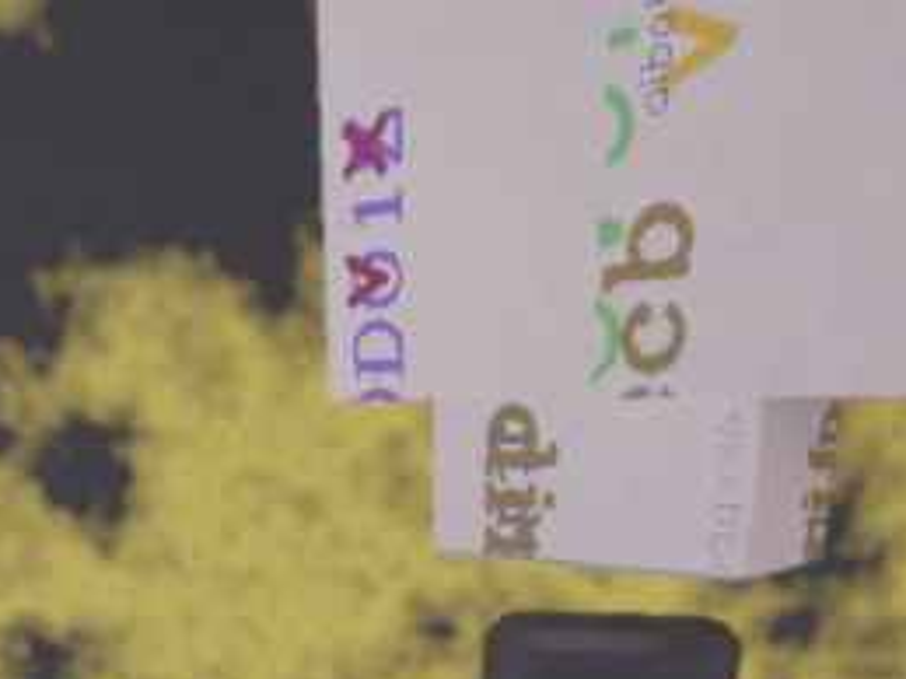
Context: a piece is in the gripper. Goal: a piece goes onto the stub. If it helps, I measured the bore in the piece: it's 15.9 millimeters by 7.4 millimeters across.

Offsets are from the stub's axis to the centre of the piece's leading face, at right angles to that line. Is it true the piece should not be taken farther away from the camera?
Yes
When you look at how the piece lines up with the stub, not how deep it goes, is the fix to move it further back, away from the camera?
No
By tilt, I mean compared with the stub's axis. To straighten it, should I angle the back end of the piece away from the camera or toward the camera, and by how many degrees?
Toward the camera, 3.0 degrees
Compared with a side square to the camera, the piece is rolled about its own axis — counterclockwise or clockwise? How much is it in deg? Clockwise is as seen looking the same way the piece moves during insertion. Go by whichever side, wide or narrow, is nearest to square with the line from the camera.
28.6° clockwise
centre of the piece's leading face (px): [621, 556]
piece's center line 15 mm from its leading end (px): [639, 270]
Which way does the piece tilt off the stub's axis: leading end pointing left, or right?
right
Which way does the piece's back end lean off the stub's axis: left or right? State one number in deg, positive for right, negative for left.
-2.2
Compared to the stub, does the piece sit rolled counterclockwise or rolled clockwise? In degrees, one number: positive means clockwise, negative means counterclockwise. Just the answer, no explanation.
+38.7
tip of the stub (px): [614, 621]
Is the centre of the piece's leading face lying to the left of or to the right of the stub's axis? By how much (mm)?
0.0 mm
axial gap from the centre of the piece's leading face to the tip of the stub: 3.0 mm
